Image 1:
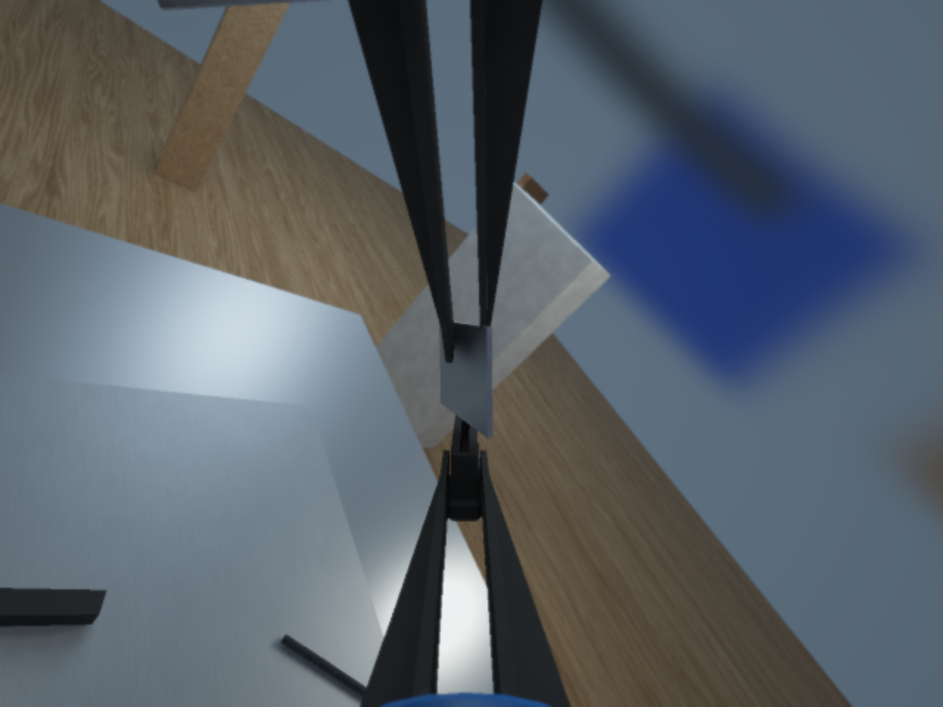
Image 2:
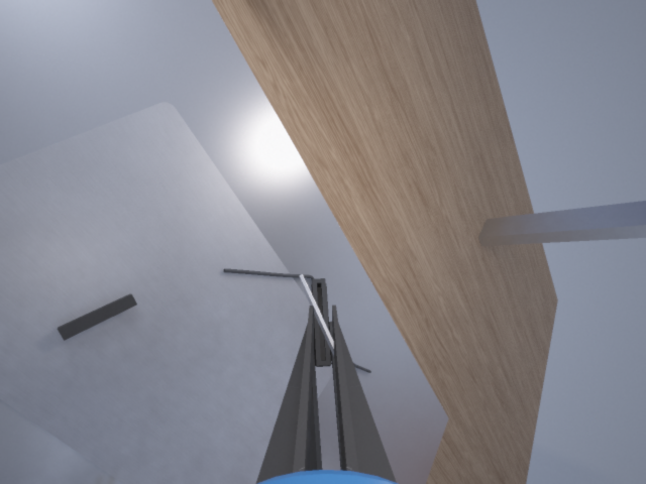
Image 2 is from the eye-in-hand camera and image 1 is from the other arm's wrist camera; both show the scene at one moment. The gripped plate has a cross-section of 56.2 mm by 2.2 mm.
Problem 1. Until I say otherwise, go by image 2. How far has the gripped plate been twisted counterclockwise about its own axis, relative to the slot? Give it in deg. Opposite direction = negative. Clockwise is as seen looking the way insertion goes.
22

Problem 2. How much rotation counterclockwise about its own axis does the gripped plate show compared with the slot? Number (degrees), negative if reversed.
22

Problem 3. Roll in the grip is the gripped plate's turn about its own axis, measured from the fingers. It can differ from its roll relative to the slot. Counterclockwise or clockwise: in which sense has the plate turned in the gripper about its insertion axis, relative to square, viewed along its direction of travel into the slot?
Counterclockwise

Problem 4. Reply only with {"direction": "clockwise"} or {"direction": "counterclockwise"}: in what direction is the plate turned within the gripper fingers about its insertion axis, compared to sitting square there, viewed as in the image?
{"direction": "counterclockwise"}

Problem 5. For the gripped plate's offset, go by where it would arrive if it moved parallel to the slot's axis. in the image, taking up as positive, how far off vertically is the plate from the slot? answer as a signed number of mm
-3.0 mm

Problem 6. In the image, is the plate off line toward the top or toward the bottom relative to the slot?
Toward the bottom

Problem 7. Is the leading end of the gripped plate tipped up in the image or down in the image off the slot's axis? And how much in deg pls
Down, 1°

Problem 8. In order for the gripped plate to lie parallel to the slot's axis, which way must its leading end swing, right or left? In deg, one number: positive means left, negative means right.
1

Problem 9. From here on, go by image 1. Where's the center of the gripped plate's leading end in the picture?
(463,418)

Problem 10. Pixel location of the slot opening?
(465,427)

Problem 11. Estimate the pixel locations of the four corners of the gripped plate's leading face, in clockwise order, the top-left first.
(441,403), (445,403), (492,437), (487,438)

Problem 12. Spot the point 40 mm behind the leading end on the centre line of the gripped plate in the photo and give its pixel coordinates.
(461,326)

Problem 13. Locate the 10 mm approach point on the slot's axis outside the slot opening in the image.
(465,405)

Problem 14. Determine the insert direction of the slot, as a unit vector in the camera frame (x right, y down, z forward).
[0.00, 0.99, 0.16]

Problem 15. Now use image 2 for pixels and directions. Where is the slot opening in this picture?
(321,319)

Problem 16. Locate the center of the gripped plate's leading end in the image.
(320,323)

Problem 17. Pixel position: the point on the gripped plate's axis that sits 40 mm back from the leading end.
(319,315)

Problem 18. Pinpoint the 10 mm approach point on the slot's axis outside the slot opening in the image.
(321,318)

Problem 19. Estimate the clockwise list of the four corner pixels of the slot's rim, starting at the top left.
(316,282), (321,282), (326,360), (320,360)

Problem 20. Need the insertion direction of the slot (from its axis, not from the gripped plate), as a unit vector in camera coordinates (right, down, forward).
[0.00, 0.36, 0.93]

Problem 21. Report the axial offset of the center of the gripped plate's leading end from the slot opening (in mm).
4.9 mm

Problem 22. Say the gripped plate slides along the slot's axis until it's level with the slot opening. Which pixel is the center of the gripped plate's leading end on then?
(320,323)

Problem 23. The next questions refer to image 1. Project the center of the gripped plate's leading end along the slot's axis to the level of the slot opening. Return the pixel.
(463,429)

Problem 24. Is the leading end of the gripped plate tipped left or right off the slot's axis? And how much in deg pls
Right, 1°

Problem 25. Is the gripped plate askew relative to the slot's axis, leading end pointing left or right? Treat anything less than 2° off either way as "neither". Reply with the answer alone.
neither

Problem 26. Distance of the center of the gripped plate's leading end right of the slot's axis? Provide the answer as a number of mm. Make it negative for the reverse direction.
-1.0

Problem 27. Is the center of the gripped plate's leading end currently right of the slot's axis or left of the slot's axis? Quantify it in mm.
Left, 1.0 mm
